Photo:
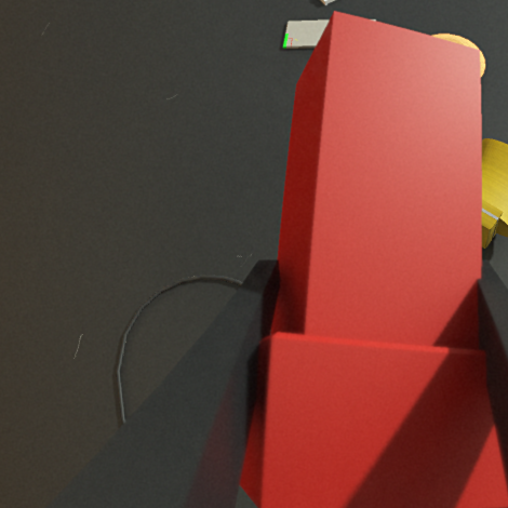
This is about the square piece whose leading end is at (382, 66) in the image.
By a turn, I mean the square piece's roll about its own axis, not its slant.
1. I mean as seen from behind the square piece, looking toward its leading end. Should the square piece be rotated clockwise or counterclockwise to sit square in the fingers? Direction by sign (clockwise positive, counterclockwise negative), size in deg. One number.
-19.9
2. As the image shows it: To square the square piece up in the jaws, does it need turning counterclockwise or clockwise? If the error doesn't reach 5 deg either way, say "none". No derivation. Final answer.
Counterclockwise
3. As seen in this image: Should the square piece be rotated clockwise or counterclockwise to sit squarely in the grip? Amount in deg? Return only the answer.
19.9 deg counterclockwise
